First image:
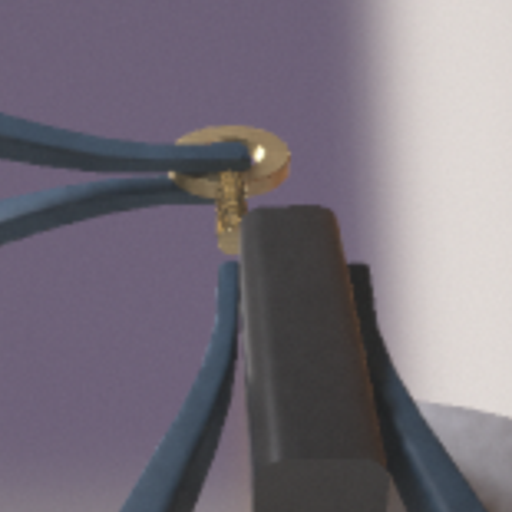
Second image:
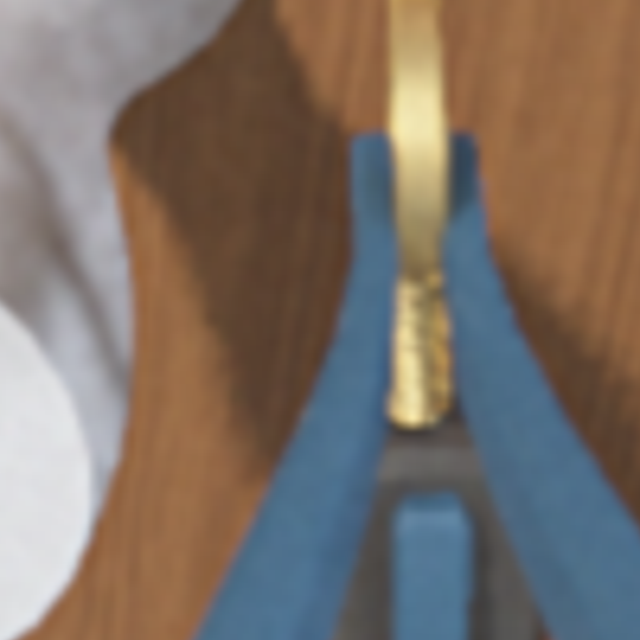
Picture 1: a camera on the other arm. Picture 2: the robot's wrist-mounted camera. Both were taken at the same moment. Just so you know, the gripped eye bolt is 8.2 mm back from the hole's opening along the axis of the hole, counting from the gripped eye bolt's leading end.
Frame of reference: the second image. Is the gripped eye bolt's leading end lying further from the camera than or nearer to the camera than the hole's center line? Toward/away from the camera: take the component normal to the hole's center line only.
Nearer

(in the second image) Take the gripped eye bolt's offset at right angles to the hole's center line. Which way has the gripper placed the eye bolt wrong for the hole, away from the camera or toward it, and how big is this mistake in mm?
Toward the camera, 9.2 mm.
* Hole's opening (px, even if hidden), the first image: (287, 265)
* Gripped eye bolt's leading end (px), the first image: (233, 242)
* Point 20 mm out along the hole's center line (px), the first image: (280, 205)
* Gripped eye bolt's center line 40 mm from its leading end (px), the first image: (228, 138)
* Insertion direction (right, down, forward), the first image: [-0.02, 0.57, -0.82]
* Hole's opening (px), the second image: (414, 403)
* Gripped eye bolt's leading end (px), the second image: (414, 402)
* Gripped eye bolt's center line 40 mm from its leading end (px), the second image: (416, 35)
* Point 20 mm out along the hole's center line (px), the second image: (414, 241)
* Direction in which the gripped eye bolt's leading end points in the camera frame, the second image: [0.05, 0.83, 0.56]
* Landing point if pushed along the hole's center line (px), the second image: (414, 468)
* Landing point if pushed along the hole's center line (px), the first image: (234, 267)

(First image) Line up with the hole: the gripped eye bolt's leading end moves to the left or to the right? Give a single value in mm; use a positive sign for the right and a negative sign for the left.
+9.2

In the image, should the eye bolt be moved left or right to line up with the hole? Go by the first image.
Right

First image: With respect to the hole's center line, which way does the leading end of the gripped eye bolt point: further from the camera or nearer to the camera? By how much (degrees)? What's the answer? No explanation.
0 degrees
